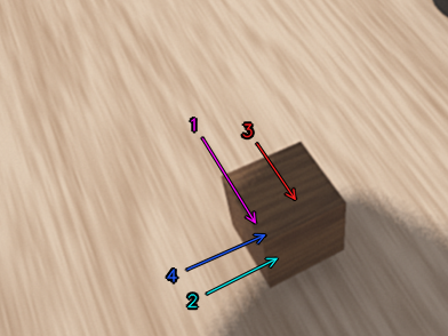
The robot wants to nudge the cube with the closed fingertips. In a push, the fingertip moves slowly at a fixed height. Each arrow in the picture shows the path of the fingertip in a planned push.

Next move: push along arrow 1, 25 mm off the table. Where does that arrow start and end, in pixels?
From (202, 138) to (255, 222)

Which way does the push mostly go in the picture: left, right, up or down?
down

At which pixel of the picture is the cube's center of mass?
(285, 214)

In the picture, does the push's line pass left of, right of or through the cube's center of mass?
Left of it

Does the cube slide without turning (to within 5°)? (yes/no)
no
